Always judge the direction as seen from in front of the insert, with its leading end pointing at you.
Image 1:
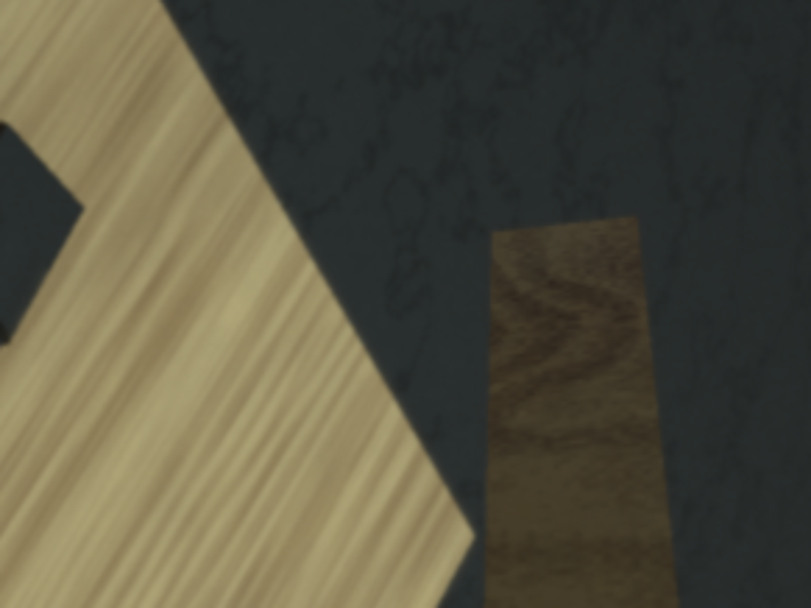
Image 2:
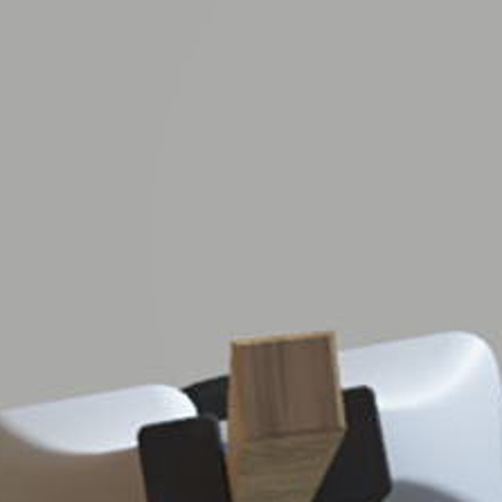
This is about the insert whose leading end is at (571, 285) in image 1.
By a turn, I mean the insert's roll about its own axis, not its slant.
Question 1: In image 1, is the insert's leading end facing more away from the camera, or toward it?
Away

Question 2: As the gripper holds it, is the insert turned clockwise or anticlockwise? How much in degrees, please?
Clockwise, 4°

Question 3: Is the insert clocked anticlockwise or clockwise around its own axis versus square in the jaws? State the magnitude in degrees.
Clockwise, 4°
